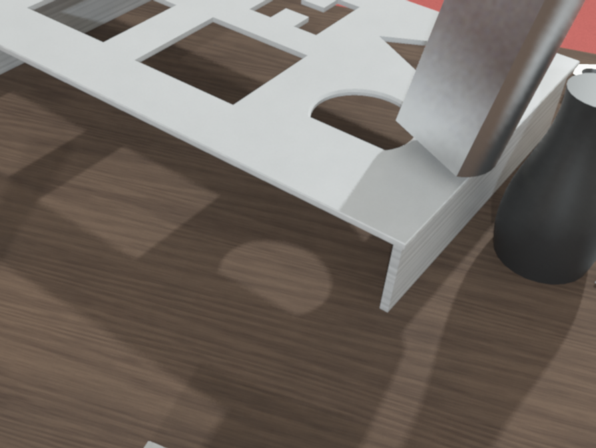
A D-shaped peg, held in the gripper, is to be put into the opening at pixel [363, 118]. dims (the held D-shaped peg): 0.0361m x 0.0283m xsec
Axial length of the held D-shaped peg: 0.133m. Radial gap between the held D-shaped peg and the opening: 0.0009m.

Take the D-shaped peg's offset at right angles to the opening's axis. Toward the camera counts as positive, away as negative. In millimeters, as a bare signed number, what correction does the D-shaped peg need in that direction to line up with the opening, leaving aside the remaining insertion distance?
-12.3

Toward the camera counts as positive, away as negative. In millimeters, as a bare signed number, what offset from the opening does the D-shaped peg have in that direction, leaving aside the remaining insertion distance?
12.3

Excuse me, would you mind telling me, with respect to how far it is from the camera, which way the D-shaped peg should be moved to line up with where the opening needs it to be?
Farther from the camera

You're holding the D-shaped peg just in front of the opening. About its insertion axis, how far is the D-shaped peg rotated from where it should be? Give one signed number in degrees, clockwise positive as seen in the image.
+17°

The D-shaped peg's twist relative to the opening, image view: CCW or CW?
CW

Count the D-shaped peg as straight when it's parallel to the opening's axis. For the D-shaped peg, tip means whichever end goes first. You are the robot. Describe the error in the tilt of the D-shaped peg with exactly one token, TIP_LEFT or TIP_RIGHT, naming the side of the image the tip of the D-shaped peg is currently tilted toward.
TIP_LEFT

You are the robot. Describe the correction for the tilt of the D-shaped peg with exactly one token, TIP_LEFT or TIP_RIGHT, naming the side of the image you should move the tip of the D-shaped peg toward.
TIP_RIGHT

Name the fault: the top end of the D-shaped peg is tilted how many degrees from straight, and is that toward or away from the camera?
3 degrees toward the camera

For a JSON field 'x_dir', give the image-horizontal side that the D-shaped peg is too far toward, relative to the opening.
right

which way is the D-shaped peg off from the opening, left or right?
right

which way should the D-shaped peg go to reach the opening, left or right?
left
